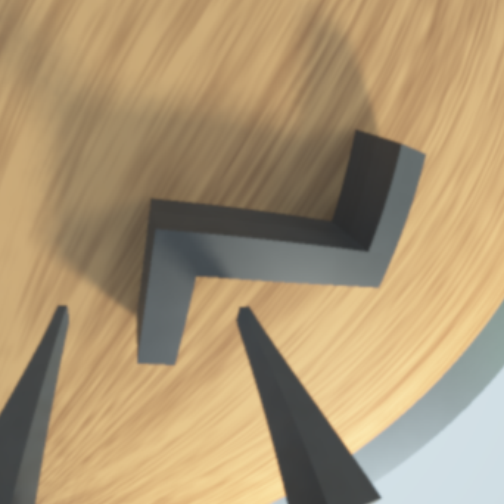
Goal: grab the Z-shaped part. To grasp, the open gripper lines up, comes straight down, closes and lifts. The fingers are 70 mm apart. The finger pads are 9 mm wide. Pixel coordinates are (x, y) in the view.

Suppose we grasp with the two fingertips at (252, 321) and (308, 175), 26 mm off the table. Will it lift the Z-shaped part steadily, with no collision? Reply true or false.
true
